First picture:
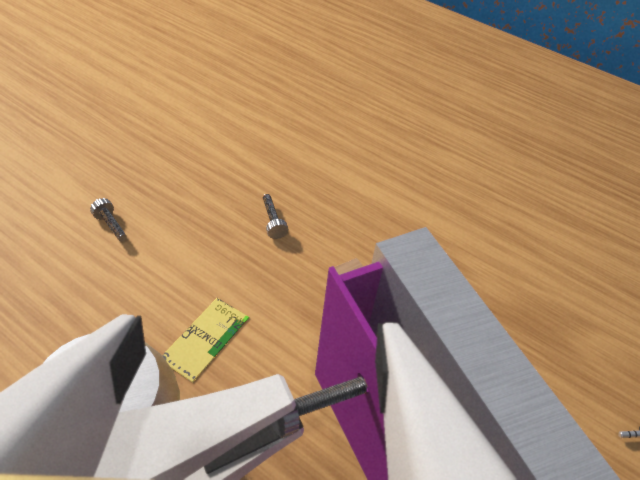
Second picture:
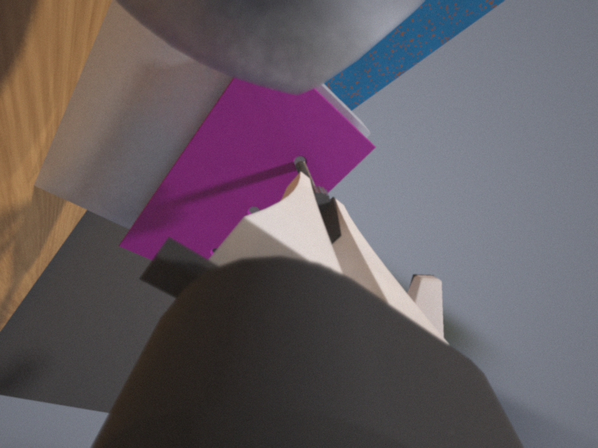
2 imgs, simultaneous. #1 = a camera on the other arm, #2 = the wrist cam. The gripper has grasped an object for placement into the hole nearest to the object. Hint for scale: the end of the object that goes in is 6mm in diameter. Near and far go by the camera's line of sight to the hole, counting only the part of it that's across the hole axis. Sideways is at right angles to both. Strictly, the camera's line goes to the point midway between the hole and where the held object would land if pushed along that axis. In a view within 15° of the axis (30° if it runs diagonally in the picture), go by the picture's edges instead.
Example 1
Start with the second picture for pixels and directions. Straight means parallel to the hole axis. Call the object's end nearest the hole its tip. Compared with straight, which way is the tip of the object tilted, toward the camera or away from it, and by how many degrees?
Toward the camera, 8°
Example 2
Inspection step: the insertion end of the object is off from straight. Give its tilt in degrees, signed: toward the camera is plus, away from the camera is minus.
8°
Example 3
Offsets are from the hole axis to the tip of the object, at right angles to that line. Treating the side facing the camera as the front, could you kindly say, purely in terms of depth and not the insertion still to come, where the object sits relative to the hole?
Behind it
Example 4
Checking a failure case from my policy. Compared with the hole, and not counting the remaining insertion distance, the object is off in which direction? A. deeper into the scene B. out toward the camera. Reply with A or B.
A
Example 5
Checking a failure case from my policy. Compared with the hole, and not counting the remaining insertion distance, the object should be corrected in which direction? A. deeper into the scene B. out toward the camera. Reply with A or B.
B
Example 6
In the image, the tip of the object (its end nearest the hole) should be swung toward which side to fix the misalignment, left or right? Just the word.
right
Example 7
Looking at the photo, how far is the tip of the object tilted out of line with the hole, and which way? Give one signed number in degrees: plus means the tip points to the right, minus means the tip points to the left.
-6°
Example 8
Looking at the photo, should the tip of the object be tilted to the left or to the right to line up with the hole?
To the right.
